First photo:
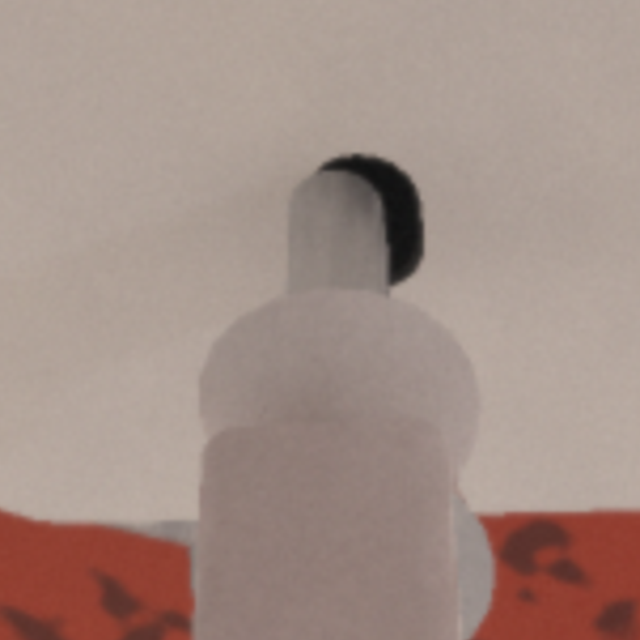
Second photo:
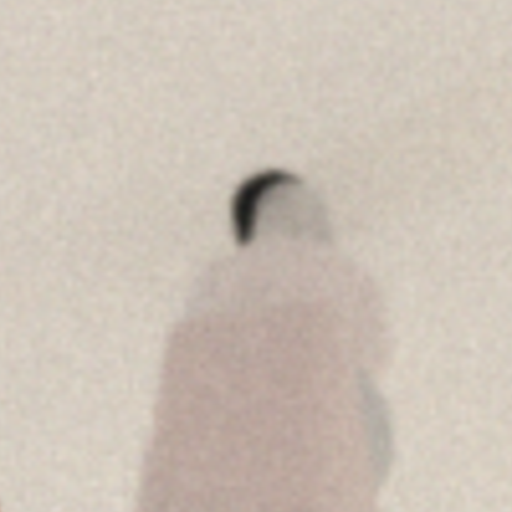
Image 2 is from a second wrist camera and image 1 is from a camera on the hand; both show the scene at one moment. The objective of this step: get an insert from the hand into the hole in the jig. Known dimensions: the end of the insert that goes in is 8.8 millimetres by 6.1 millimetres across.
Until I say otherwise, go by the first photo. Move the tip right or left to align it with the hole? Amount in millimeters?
Right, 1.7 mm
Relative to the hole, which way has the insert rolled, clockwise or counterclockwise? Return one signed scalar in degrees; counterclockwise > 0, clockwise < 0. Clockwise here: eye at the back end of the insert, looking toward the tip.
0
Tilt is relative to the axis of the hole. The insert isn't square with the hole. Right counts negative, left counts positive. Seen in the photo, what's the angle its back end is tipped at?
-3°
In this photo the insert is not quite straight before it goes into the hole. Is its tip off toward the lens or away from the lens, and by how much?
Away from the lens, 2°
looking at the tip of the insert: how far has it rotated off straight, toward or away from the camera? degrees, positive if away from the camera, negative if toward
+2°
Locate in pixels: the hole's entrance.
[364, 224]
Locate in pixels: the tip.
[337, 228]
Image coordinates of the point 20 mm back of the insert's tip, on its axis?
[341, 437]
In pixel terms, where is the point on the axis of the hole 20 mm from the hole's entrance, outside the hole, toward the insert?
[349, 442]
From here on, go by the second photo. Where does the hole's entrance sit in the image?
[275, 223]
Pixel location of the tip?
[295, 223]
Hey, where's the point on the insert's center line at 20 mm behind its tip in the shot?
[285, 350]
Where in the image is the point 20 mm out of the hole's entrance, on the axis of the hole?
[278, 340]
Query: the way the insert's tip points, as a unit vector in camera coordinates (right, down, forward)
[0.03, -0.48, 0.88]
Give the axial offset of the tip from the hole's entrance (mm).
0.4 mm
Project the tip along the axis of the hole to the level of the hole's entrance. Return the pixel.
[295, 221]
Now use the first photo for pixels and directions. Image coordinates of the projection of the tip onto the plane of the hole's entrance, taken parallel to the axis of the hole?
[338, 224]
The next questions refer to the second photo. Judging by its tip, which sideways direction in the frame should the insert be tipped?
Left
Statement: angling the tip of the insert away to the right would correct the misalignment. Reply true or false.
false
